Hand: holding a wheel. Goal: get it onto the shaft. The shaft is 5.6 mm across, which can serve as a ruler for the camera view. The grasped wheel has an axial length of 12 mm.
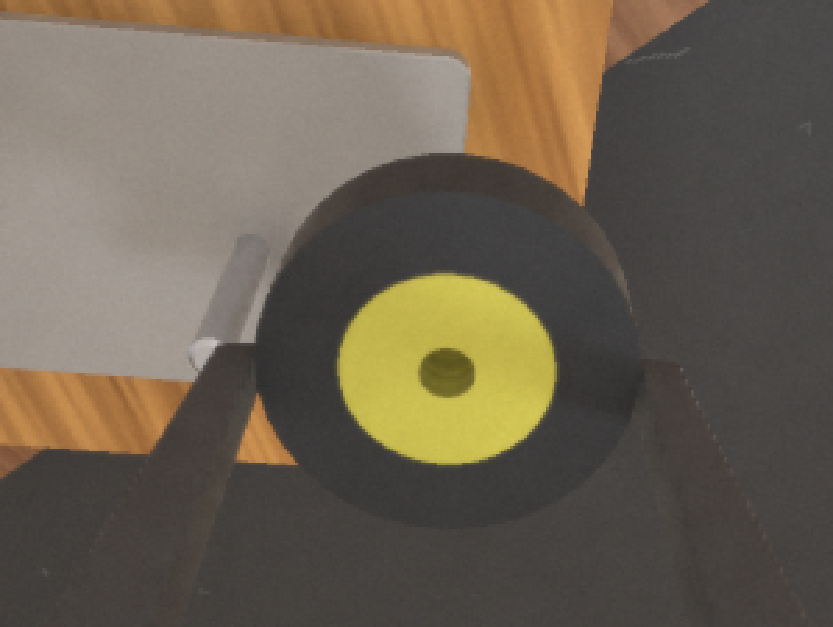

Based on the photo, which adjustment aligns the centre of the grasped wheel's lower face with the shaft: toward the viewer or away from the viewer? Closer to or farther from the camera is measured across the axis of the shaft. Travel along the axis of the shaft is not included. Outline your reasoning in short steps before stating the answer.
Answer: Leading end at (451, 320), shaft at (209, 360)
Gap along the axis ≈ 9.4 mm
Pushed straight on, it lands at (452, 281)
Its miss has a component of 131.1 px toward the viewer
Scale that way ≈ 6.91 px/mm
Offset = 131.1 / 6.91 = 19.0 mm
=> Away
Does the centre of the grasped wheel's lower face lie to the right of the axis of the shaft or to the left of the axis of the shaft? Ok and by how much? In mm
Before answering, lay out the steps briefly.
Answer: Leading end at (451, 320), shaft at (209, 360)
Gap along the axis ≈ 9.4 mm
Pushed straight on, it lands at (452, 281)
Its miss has a component of 219.8 px to the right
Scale that way ≈ 8.13 px/mm
Offset = 219.8 / 8.13 = 27.0 mm
=> Right, 27.0 mm
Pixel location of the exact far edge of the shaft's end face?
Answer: (206, 373)
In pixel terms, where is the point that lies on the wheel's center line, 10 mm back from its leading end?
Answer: (447, 363)
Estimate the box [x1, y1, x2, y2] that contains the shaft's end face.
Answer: [193, 346, 225, 373]
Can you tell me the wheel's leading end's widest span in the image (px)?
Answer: 353 px
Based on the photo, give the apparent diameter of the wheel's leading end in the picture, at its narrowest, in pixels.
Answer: 313 px
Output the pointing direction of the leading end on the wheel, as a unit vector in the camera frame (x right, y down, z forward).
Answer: [0.02, -0.45, 0.89]
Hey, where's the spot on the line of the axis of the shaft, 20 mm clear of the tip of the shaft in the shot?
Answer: (171, 456)
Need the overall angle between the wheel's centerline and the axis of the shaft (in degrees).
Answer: 3°
